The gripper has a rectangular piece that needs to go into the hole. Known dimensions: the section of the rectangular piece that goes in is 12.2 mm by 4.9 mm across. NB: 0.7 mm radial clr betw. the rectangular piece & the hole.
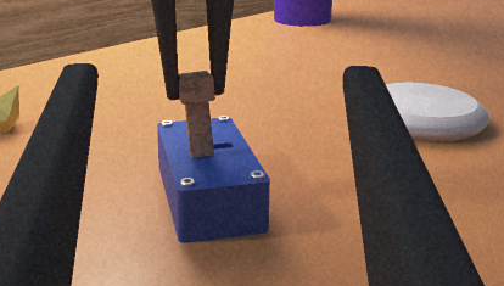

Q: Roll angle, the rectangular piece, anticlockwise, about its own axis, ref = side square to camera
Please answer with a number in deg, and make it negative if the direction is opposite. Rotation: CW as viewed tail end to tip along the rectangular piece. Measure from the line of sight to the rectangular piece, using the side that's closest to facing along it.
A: 7
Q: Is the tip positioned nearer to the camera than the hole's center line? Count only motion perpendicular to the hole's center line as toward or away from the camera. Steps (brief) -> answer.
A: Tip at [202, 155], hole at [220, 146]
Gap along the axis ≈ 0.9 mm
Pushed straight in, it lands at [202, 156]
Its miss has a component of 10.6 px nearer to the camera
Scale that way ≈ 0.81 px/mm
Offset = 10.6 / 0.81 = 13.1 mm
So: Yes
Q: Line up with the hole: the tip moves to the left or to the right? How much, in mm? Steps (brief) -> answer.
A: Tip at [202, 155], hole at [220, 146]
Gap along the axis ≈ 0.9 mm
Pushed straight in, it lands at [202, 156]
Its miss has a component of 18.3 px to the left
Scale that way ≈ 1.88 px/mm
Offset = 18.3 / 1.88 = 9.7 mm
So: 9.7 mm right
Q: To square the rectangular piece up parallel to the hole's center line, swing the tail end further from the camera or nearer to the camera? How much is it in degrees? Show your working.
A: If it were straight, the rectangular piece would be seen about 64° from end-on
It's seen about 73° from end-on
Its tail end leans 73 - 64 = 9° further from the camera, so its tip points nearer to the camera
So: 9° nearer
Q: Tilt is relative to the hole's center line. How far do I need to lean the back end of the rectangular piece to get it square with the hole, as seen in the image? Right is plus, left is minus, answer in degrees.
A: 5°
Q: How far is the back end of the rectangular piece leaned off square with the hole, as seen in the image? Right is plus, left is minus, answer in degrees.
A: -5°
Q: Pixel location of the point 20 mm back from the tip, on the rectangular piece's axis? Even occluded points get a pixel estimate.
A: [198, 117]
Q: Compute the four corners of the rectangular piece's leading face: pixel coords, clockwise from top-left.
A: [190, 155], [212, 152], [214, 154], [191, 158]
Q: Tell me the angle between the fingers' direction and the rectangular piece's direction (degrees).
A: 16
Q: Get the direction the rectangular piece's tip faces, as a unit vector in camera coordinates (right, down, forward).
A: [0.10, 0.98, 0.16]
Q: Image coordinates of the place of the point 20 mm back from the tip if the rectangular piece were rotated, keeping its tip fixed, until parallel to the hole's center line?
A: [201, 119]
